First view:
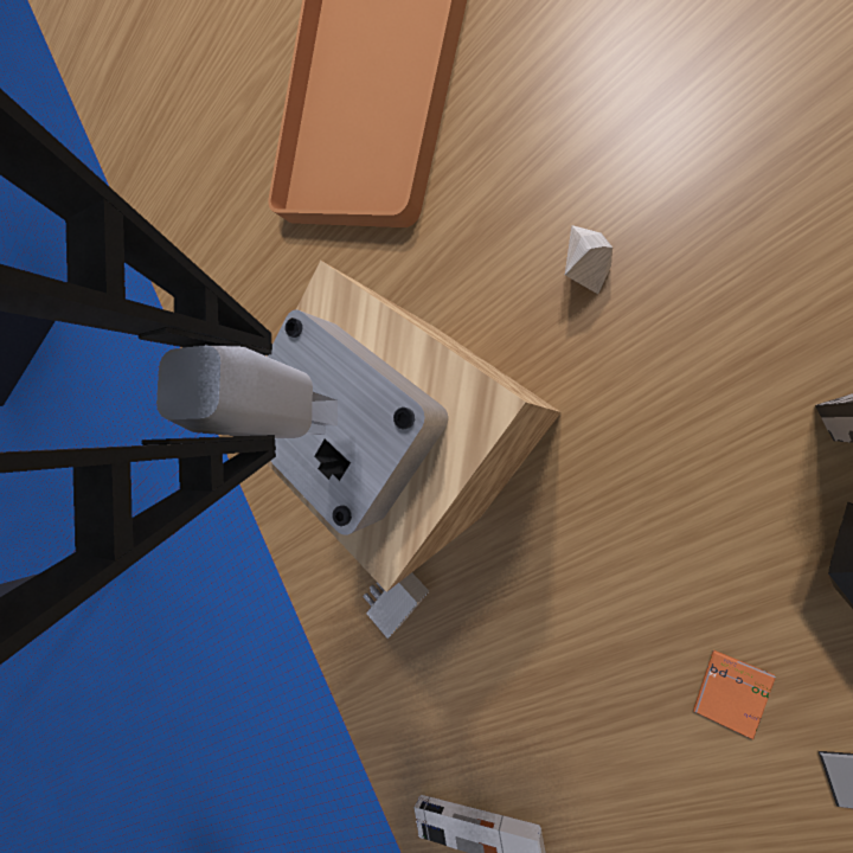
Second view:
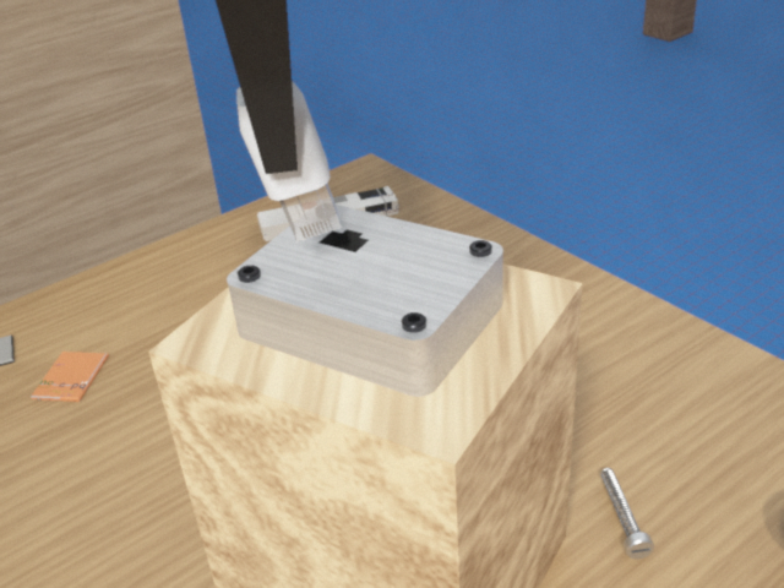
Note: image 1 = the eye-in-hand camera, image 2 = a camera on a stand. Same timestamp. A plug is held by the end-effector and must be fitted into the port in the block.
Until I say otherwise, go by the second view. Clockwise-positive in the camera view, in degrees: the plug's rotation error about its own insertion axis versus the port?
-39°

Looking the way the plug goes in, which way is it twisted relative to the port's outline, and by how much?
Counterclockwise, 39°

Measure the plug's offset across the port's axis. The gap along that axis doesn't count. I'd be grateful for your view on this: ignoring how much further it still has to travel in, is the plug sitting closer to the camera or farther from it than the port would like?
closer

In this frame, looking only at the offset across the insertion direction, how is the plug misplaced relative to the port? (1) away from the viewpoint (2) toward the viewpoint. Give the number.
2

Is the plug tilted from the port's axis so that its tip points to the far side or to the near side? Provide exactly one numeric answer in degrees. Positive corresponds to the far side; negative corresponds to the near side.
+6

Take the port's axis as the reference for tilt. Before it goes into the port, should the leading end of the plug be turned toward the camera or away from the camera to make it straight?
toward

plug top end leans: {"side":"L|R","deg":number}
{"side":"L","deg":12}
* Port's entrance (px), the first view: (332, 459)
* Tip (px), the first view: (317, 413)
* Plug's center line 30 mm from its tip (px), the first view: (232, 393)
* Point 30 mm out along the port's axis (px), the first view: (245, 471)
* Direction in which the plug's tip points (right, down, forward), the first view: [0.23, 0.09, 0.97]
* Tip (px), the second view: (318, 227)
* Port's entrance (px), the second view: (343, 241)
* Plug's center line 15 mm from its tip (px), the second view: (298, 179)
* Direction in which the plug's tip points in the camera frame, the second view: [0.26, 0.72, 0.64]
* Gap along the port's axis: 12.7 mm
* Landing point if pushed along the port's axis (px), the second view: (323, 270)
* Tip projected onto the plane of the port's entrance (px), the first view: (347, 414)
